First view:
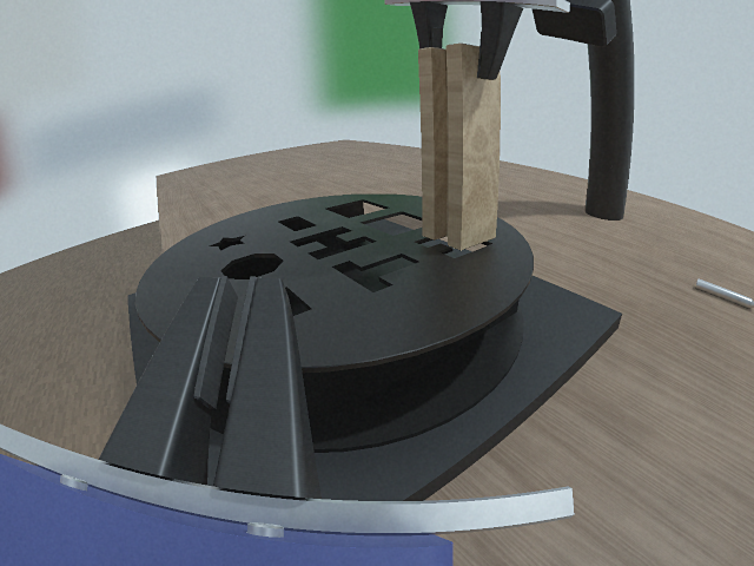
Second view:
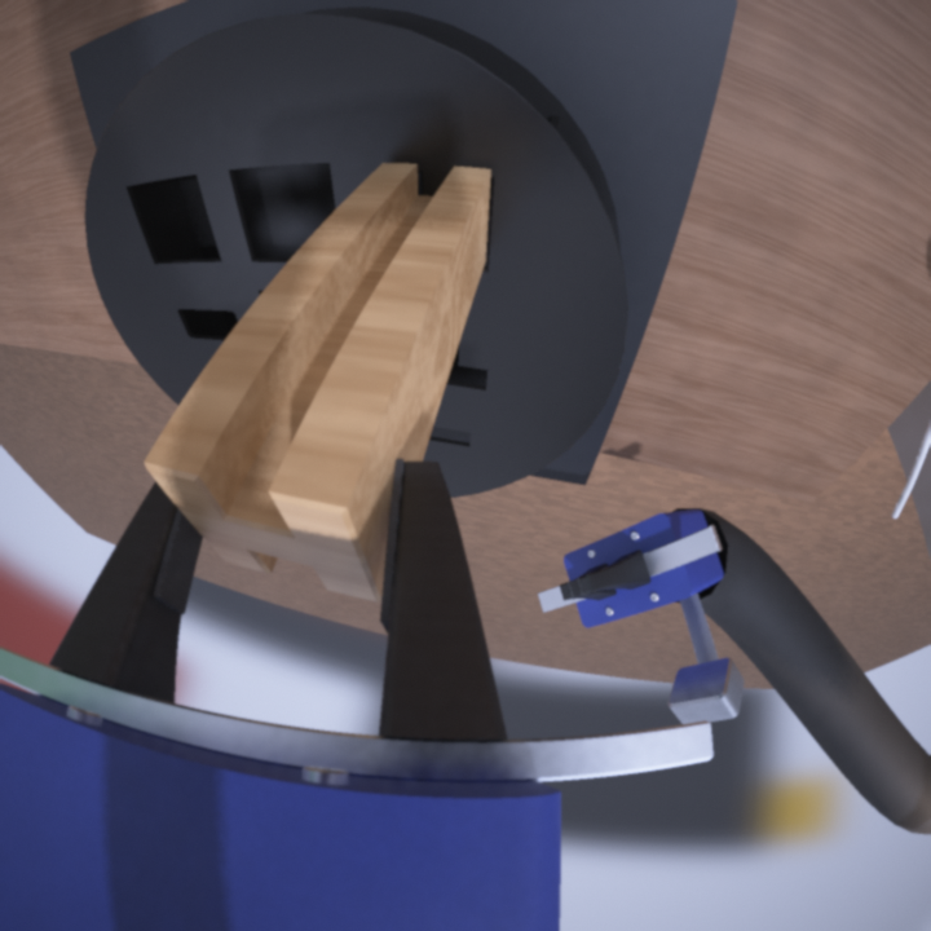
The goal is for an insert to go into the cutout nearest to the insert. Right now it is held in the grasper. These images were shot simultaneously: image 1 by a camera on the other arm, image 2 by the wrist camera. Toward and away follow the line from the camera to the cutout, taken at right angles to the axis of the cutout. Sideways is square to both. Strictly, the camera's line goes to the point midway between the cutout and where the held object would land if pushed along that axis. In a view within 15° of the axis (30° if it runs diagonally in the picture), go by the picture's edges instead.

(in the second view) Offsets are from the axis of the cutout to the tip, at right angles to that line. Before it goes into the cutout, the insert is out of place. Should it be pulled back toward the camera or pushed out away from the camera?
Pushed out
